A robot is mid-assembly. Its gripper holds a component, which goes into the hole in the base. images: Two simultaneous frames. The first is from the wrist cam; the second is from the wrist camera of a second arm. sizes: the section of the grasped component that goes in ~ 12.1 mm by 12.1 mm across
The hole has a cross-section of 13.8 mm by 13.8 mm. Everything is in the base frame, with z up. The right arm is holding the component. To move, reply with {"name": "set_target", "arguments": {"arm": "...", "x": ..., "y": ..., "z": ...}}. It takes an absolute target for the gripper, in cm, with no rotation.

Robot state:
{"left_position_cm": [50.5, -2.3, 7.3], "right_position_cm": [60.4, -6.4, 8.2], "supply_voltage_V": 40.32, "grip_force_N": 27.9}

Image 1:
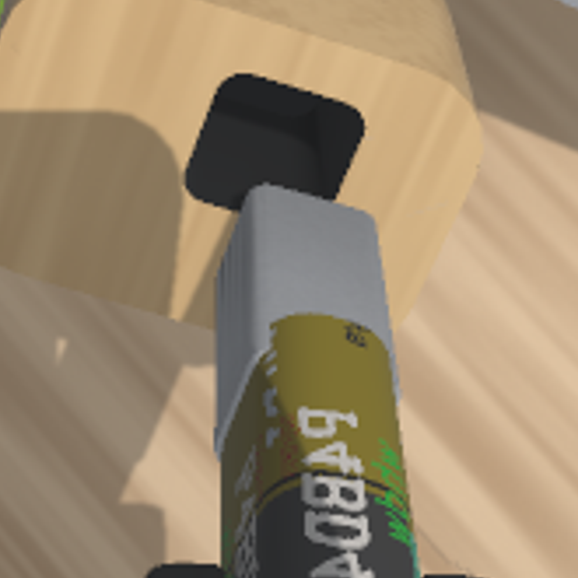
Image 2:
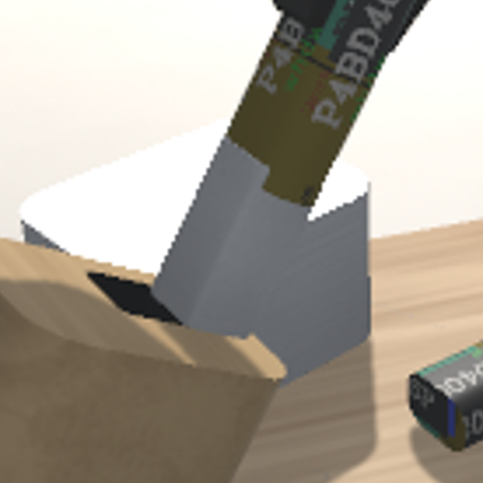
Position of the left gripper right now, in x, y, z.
[50.5, -2.3, 7.3]
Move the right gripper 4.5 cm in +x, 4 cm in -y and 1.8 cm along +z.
{"name": "set_target", "arguments": {"arm": "right", "x": 64.9, "y": -10.4, "z": 10.0}}
